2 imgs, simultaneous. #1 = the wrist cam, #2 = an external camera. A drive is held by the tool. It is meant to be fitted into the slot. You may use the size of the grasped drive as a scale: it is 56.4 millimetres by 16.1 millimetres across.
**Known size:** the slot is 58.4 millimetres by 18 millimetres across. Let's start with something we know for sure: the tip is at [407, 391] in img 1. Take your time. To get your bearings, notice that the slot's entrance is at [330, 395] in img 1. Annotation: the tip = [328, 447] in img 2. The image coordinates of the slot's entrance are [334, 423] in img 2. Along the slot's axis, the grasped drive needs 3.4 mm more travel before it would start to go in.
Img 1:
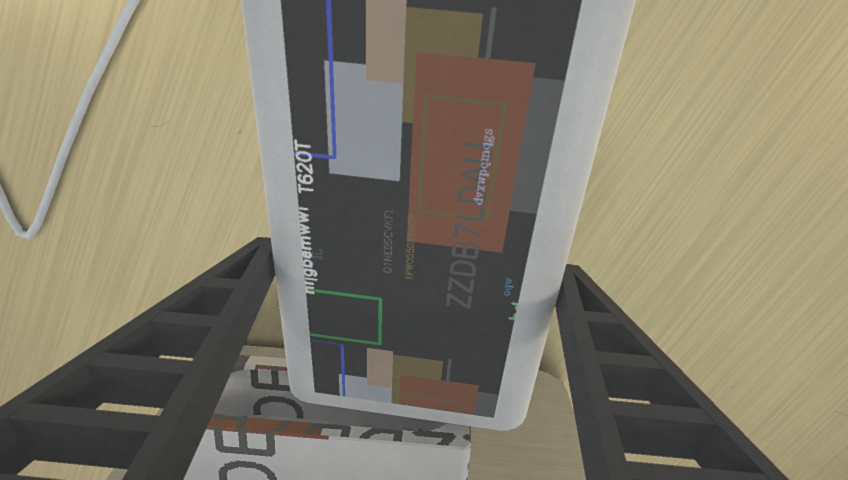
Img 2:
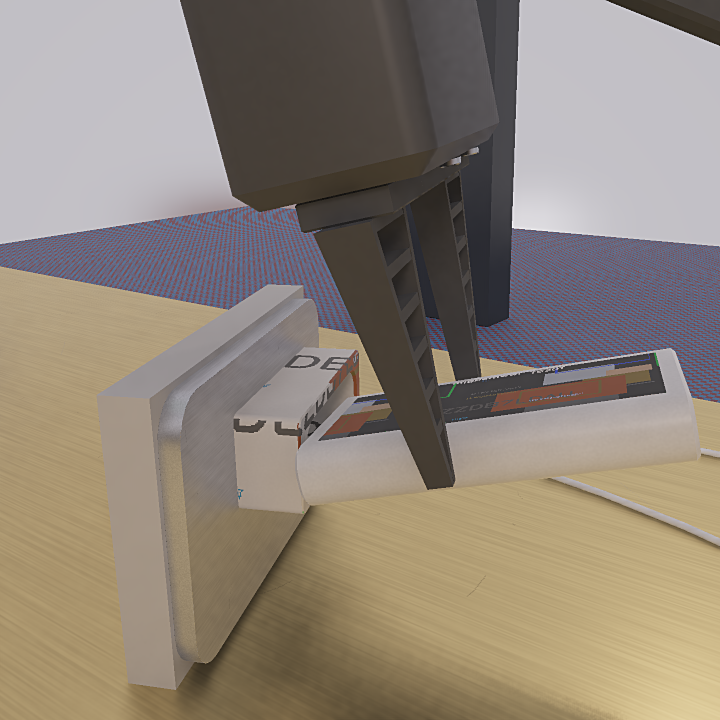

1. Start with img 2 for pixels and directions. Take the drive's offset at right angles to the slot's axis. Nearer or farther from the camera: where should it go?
farther

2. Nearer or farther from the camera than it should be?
nearer

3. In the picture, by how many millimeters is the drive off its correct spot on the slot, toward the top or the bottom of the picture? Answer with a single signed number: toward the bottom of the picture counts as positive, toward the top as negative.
+6.9 mm

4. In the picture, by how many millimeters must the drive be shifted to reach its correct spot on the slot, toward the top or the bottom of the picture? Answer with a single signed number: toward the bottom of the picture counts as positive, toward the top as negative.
-6.9 mm
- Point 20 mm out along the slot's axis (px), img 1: [329, 324]

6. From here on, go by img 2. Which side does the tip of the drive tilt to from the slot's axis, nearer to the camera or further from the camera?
Further

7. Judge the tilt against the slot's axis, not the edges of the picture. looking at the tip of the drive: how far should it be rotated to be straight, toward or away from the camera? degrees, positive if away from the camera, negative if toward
-6°
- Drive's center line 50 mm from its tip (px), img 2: [505, 423]
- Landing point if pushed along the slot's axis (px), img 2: [317, 446]

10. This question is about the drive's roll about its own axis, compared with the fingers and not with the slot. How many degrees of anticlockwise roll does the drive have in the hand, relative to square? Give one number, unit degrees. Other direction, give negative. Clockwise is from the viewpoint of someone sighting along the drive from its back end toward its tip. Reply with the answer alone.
-3
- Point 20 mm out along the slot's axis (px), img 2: [399, 428]

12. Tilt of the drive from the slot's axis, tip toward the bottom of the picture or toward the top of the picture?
Down
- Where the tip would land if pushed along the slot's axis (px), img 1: [407, 402]
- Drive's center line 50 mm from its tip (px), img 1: [418, 215]

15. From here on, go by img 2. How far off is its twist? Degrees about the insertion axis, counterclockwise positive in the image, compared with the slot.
-3

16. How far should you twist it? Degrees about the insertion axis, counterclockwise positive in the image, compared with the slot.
+3
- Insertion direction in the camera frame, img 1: [-0.06, 0.93, 0.38]
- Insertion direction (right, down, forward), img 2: [-0.97, -0.05, 0.22]
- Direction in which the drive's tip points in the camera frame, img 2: [-0.94, 0.16, 0.30]

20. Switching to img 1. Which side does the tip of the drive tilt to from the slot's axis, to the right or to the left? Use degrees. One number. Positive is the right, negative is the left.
+1
